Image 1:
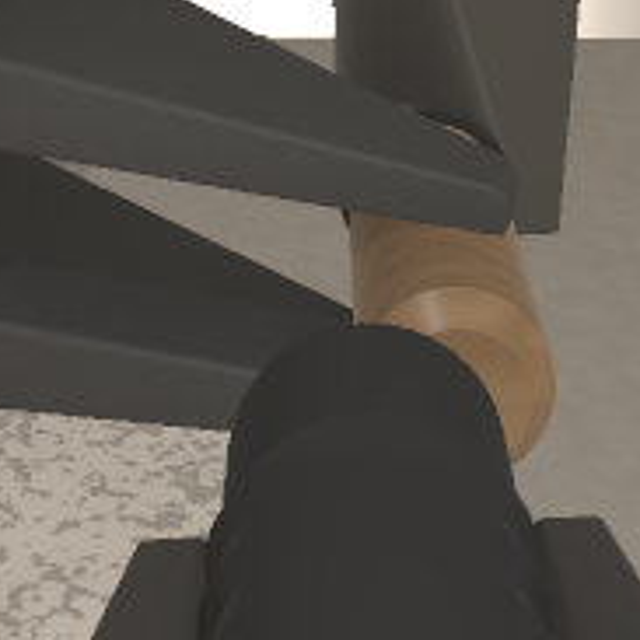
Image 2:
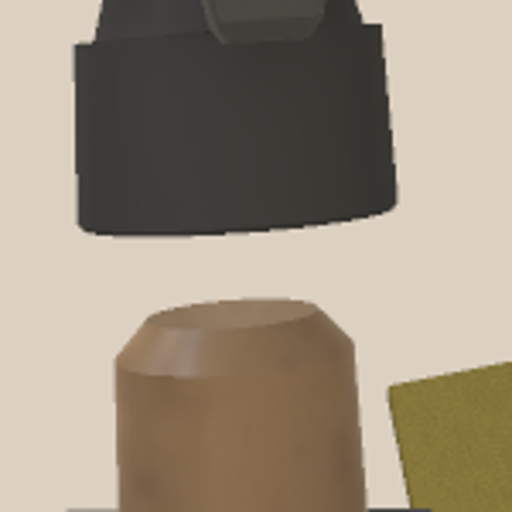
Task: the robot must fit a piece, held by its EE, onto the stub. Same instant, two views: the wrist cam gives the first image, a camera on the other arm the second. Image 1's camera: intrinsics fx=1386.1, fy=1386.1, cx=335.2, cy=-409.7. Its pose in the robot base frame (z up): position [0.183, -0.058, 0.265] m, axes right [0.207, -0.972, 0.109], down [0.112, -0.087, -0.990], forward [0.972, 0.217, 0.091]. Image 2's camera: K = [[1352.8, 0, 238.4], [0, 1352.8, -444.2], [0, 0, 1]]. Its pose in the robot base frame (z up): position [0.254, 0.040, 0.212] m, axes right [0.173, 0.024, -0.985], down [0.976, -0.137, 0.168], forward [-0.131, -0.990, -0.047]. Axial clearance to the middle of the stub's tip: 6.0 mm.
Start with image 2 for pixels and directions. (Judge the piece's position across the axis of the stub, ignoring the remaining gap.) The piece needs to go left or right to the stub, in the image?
Left
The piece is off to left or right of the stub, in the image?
Right
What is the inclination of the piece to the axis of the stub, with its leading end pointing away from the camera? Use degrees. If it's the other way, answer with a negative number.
0
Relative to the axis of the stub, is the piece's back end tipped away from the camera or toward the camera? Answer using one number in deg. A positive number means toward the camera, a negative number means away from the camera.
0
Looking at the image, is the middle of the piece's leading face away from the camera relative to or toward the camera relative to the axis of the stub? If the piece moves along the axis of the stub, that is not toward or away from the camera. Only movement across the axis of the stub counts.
toward
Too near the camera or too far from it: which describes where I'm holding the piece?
Too near the camera.
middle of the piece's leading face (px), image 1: (367, 457)
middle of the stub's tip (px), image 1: (458, 402)
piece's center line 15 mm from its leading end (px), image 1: (375, 627)
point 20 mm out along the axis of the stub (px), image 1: (492, 611)
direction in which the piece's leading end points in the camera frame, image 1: [-0.01, -0.02, 1.00]
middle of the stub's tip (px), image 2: (232, 313)
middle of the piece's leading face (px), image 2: (238, 216)
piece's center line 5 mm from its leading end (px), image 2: (233, 125)
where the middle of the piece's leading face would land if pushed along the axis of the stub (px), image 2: (245, 331)
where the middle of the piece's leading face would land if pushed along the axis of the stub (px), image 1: (364, 404)
